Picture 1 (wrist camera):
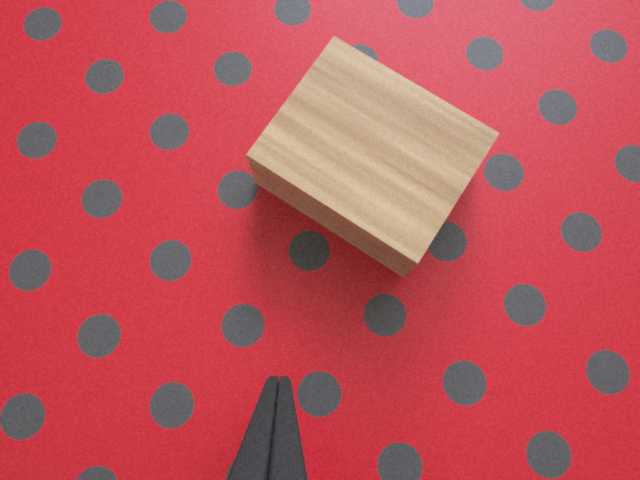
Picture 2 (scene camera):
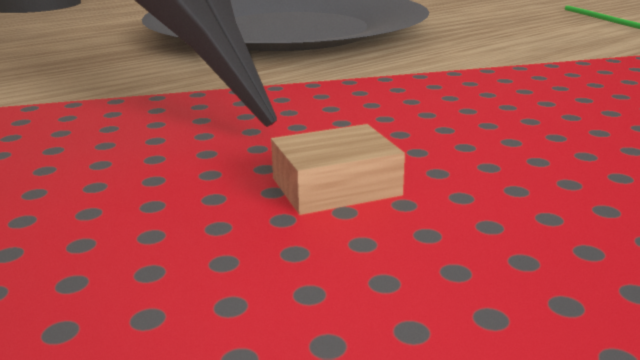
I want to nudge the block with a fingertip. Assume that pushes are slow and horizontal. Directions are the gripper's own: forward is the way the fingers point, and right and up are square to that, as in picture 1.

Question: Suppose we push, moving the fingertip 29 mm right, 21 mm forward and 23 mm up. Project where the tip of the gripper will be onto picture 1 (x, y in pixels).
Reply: (420, 234)

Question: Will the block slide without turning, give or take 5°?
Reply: No.

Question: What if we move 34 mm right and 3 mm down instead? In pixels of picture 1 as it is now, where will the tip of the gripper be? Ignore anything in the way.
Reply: (451, 397)
